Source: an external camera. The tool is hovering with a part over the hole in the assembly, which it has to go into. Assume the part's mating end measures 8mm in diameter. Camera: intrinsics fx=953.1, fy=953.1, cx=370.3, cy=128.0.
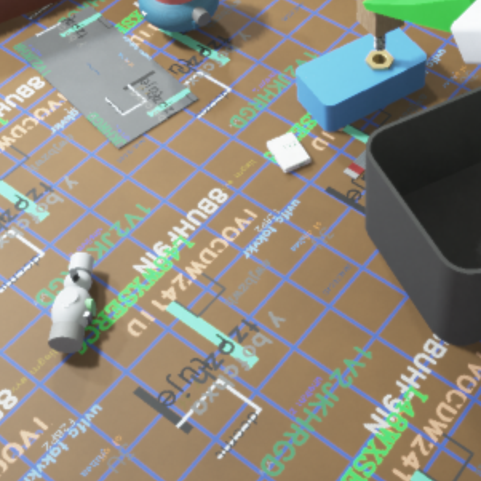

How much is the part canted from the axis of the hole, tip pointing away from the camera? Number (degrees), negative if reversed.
0
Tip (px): (379, 47)
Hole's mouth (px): (379, 58)
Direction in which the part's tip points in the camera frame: [-0.01, 0.66, 0.75]
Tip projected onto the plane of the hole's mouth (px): (379, 58)
